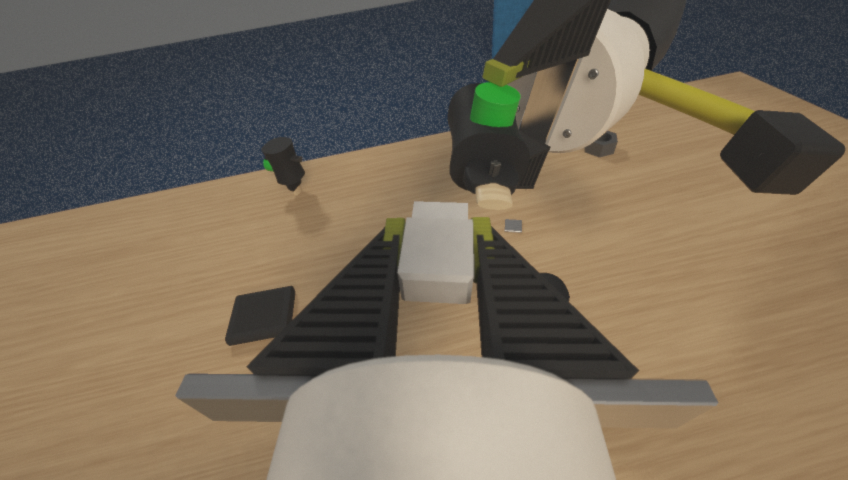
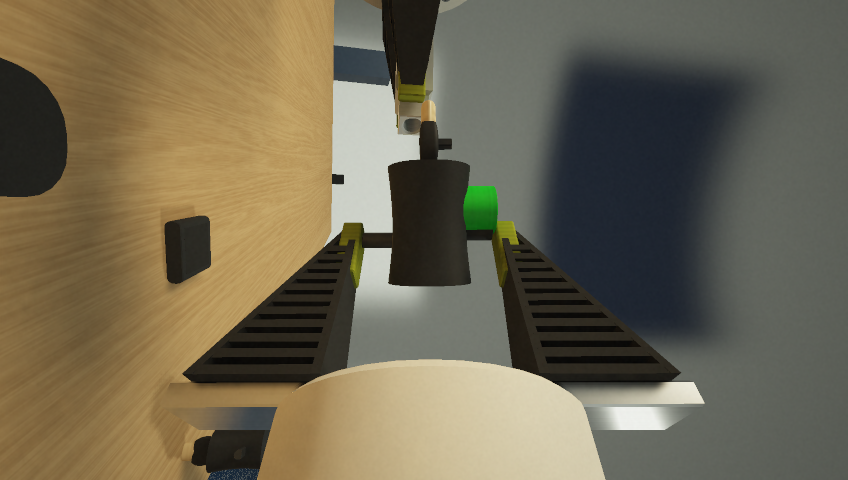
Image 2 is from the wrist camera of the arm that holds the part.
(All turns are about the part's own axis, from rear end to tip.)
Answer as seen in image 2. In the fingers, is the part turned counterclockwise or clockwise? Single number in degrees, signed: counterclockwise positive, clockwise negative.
0
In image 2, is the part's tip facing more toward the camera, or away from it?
Away
